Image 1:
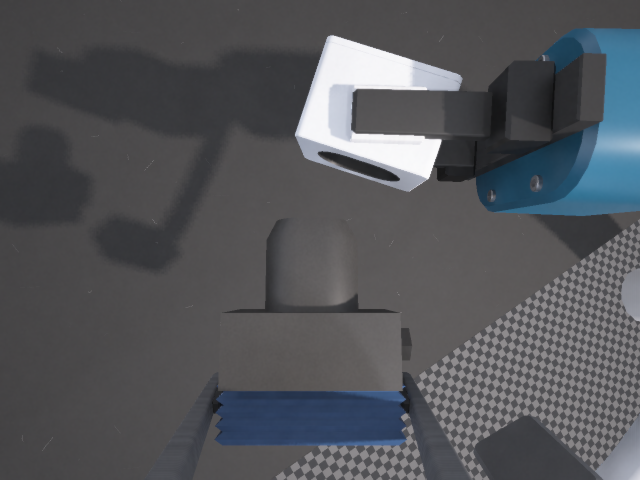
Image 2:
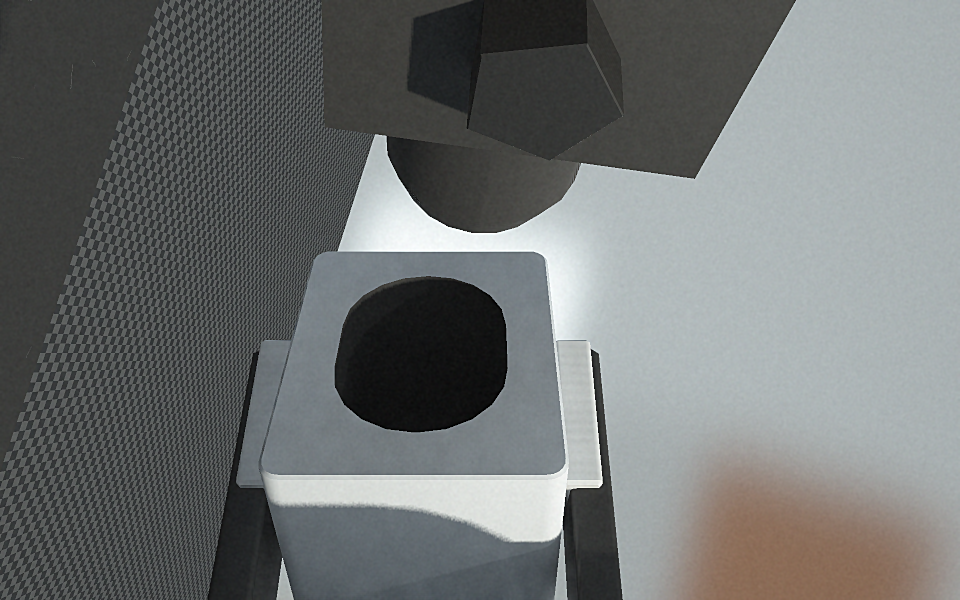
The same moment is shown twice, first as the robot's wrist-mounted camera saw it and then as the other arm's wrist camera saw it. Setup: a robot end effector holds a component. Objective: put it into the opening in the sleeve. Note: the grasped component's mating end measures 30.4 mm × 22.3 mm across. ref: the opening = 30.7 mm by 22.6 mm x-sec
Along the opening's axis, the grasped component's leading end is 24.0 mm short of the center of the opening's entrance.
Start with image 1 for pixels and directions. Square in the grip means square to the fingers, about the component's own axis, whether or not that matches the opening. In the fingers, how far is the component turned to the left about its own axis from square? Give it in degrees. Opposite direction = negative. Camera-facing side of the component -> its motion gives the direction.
0.0
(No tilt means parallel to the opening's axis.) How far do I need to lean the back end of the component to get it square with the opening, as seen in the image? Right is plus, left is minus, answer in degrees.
-18.4°
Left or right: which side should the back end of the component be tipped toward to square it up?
Left
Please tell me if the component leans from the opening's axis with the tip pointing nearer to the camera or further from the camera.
Further
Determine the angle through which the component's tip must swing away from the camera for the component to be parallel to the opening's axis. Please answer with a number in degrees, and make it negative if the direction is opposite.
-9.6
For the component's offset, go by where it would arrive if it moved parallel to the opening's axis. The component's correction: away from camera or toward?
Away from the camera.
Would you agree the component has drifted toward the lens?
Yes
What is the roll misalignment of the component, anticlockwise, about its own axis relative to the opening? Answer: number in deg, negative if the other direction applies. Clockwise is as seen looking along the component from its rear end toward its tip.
-1.6
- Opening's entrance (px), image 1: [358, 167]
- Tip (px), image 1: [311, 222]
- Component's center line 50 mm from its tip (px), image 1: [311, 376]
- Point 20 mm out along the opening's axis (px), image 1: [340, 220]
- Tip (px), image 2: [477, 155]
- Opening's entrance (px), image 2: [422, 345]
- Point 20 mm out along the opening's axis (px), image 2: [415, 221]
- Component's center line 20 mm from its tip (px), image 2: [505, 25]
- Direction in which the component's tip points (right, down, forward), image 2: [-0.14, 0.52, 0.84]
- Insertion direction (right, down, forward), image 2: [0.00, 0.77, 0.63]
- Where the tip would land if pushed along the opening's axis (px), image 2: [477, 304]
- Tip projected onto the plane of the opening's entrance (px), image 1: [334, 154]
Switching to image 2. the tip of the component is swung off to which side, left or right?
left
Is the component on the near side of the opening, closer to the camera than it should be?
No
